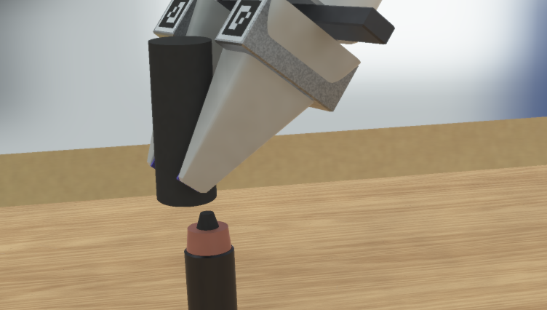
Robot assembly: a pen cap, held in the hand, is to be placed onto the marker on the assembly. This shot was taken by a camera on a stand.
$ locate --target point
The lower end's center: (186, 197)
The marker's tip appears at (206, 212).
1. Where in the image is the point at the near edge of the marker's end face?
(207, 214)
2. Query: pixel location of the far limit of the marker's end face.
(206, 210)
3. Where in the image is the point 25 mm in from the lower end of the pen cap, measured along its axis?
(183, 121)
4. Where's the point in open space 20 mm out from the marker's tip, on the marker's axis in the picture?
(203, 156)
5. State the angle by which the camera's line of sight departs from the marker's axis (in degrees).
73.0
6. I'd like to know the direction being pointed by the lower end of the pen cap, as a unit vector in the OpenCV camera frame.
[0.01, 0.96, 0.30]
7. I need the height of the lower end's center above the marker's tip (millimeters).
11
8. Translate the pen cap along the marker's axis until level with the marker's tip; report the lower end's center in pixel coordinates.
(188, 229)
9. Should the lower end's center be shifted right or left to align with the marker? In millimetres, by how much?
6 mm right
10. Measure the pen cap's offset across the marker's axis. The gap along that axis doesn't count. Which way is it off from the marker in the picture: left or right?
Left
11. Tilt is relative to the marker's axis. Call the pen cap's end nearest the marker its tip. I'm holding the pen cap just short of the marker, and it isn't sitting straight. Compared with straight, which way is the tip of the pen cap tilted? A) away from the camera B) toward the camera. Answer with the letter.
A
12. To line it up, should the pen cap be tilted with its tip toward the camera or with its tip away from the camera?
Tilt it 3.0° with its tip toward the camera.
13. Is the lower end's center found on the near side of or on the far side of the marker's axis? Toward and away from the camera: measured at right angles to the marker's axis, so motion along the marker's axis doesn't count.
near side
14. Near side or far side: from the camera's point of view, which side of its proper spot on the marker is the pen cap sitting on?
Near side
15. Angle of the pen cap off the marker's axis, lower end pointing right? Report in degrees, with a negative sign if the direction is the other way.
-1.3
